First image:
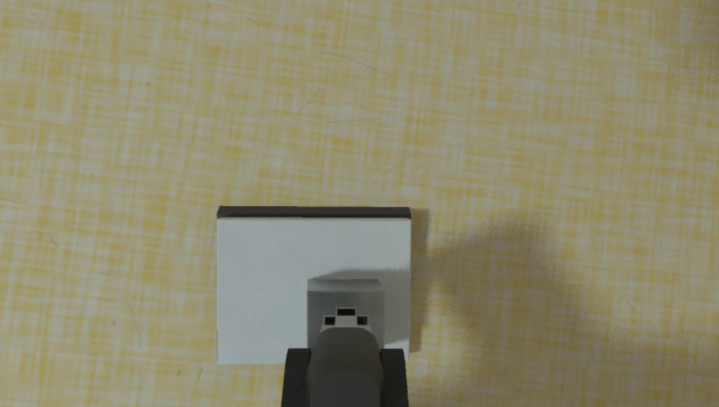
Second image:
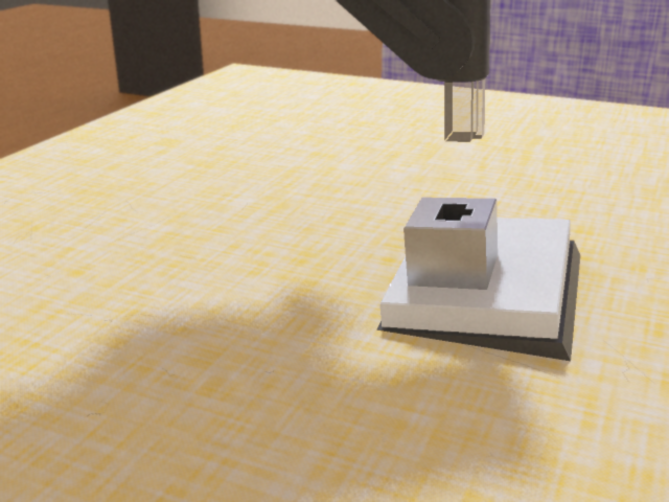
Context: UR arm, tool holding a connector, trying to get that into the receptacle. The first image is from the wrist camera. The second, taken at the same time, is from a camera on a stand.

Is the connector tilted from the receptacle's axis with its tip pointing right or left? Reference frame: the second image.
Left

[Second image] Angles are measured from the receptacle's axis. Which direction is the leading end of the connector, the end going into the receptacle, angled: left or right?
left

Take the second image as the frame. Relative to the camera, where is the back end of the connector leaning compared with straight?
Away from the camera

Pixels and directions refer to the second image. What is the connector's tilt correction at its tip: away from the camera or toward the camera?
The tip needs 3° away from the camera.
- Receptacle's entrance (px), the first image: (346, 328)
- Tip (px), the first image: (346, 338)
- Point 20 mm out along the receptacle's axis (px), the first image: (351, 351)
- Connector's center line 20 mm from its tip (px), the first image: (345, 364)
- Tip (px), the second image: (461, 136)
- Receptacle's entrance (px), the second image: (451, 212)
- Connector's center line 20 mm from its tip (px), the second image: (461, 56)
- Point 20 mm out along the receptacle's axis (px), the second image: (448, 139)
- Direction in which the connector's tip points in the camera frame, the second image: [0.06, 0.93, 0.36]
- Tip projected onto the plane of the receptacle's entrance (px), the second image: (464, 210)
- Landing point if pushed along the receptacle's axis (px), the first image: (341, 317)

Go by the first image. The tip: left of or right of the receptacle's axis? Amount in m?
0.0006 m left

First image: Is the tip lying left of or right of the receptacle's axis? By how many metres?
0.0006 m left
